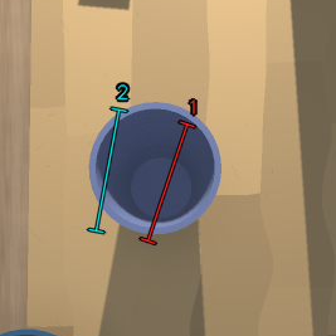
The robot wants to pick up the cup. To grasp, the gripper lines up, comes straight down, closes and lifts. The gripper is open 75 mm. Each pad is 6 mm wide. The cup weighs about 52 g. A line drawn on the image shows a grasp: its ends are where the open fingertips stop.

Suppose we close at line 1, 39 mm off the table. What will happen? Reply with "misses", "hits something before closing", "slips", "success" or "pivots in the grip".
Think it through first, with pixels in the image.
Open fingertips: [147, 241] and [187, 124]
Way in: clear.
The fingers overlap it by 44 mm from their tips.
Width at the pads: 66 mm
Once gripped, the pads press on it head-on.
Weight: about 52 g
Center of mass: [158, 180], 6 mm horizontally from the middle of where it's gripped
The pads can hold that.
Answer: success
